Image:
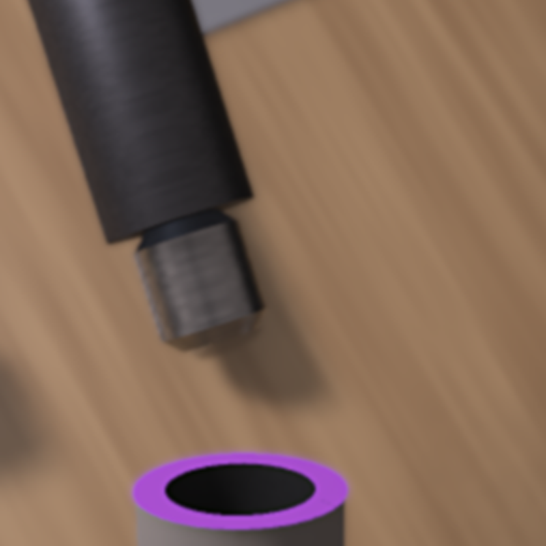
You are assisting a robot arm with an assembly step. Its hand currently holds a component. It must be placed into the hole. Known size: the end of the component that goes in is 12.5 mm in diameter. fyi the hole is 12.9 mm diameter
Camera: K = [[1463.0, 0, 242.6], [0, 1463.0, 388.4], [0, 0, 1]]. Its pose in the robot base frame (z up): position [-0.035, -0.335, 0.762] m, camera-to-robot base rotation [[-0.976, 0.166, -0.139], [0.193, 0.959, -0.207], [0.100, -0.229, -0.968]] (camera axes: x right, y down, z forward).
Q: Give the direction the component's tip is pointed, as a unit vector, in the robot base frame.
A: [-0.15, 0.96, -0.25]
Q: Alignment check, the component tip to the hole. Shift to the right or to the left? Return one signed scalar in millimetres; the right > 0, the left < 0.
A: 2
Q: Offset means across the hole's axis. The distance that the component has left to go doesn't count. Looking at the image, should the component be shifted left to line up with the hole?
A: No
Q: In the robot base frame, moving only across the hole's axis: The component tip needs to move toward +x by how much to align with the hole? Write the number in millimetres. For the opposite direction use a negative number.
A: 5
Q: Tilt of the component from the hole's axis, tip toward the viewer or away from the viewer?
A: toward
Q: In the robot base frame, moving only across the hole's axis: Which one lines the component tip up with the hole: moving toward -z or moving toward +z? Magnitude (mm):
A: +z, 36 mm
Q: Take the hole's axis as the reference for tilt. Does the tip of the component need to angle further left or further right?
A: Further left
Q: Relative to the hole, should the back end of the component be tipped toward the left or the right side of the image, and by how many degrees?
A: Toward the right side, 17 degrees
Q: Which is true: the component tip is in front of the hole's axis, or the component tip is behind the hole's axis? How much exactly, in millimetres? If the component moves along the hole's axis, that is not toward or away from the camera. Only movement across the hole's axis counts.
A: behind, 42 mm
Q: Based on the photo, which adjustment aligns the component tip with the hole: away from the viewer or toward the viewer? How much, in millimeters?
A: toward, 42 mm
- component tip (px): [219, 340]
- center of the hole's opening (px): [240, 488]
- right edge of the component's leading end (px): [256, 329]
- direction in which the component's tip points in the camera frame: [0.30, 0.95, 0.07]
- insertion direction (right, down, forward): [0.01, 0.96, 0.29]
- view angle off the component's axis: 88 deg
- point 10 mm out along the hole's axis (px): [238, 376]
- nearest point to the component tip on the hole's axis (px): [239, 466]
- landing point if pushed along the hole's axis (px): [219, 358]
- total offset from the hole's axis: 42 mm
